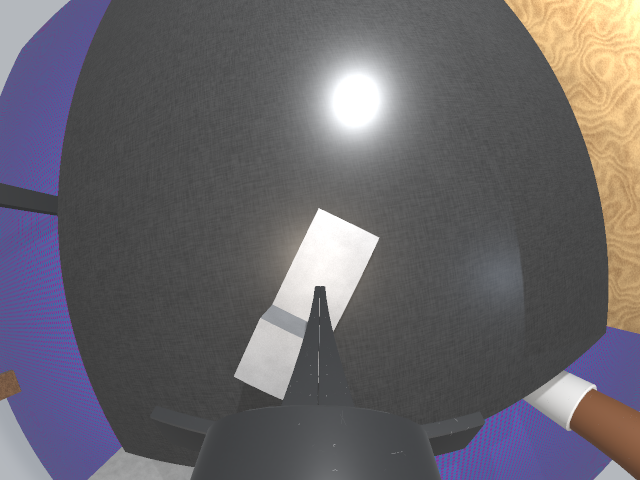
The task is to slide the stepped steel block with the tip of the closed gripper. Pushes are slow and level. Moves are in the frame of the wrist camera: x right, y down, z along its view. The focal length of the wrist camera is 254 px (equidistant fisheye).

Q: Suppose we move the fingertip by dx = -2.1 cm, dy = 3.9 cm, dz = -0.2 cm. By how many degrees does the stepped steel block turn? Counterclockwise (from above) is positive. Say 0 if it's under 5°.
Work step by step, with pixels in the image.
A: The push goes from [320, 288] to [291, 341].
In the image, it goes mostly down.
The center of mass is at [299, 327]. Projected to the push's height, it's at [296, 335].
The push's line passes through the center of mass.
Pushing down, through the center of mass, slides it with almost no turn.
Answer: 0

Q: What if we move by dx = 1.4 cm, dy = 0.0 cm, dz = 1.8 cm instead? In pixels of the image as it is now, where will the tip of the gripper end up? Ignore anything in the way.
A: [338, 283]

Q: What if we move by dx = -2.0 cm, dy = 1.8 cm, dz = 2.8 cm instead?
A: [294, 303]

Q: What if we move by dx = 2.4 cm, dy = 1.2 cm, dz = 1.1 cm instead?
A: [352, 301]
